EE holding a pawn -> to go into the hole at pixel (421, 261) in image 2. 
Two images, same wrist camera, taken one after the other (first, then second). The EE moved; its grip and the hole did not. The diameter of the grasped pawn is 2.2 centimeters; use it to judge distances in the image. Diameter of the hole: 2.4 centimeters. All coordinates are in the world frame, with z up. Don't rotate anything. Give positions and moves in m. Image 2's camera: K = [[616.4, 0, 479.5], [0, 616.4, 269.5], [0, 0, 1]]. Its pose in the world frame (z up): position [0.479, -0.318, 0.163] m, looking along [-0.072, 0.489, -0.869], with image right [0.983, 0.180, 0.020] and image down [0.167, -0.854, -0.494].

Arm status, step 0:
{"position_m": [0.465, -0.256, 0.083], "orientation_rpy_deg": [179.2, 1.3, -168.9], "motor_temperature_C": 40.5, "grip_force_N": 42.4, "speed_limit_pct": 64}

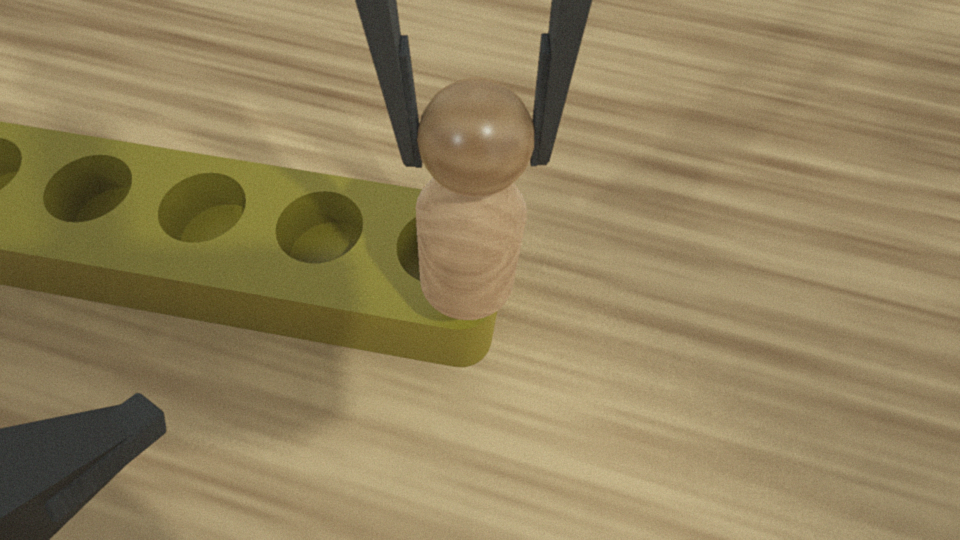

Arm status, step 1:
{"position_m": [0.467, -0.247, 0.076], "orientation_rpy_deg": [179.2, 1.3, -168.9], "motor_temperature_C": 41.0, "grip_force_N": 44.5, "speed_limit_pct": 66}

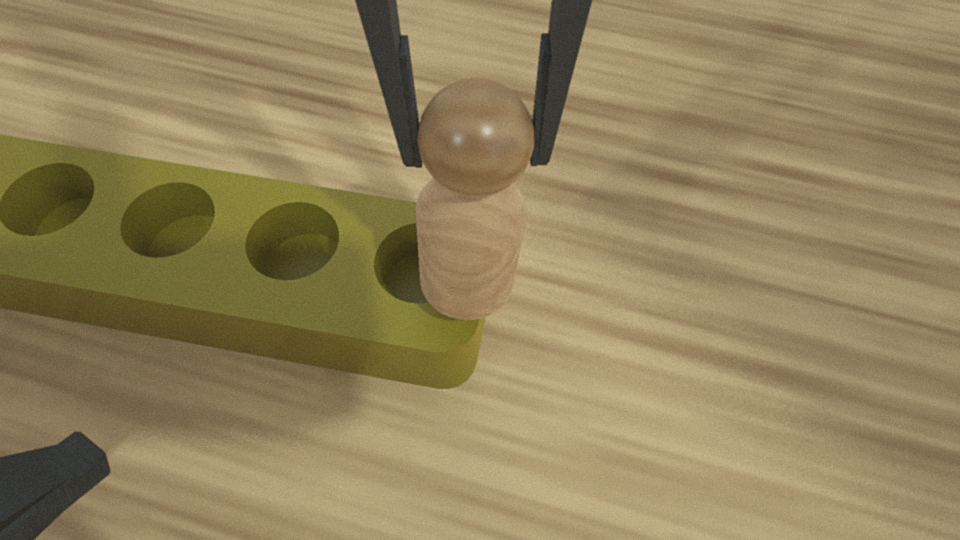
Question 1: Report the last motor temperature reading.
41.0 C
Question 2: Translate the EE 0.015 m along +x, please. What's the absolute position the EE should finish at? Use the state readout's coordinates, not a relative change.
[0.482, -0.247, 0.076]
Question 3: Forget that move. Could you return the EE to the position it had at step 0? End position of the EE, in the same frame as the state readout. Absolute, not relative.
[0.465, -0.256, 0.083]
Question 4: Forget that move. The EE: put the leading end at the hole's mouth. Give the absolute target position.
[0.454, -0.240, 0.067]
